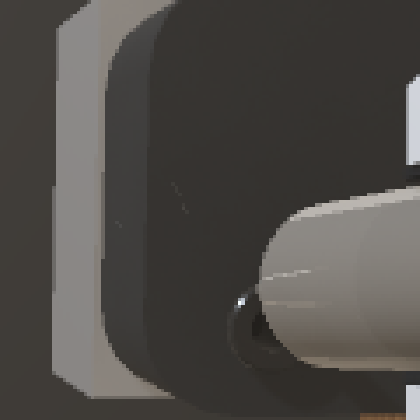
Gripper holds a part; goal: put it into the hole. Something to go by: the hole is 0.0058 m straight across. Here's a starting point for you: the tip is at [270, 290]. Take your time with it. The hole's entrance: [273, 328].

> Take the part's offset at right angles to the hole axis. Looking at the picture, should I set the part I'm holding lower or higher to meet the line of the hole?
lower
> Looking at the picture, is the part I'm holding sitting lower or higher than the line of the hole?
higher
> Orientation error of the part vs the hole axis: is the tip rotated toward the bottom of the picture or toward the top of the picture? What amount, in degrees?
6 degrees down
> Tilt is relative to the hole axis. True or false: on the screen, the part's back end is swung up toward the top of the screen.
True
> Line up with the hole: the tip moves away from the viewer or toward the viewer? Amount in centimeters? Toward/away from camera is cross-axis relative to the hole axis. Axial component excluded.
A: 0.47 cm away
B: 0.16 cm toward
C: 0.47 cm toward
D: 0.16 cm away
D
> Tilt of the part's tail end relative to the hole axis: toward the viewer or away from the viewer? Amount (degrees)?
8 degrees away
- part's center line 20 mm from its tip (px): [349, 284]
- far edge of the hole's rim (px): [295, 332]
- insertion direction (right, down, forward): [-0.25, -0.11, 0.96]
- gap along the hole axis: 0.04 cm
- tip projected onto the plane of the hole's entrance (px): [269, 290]
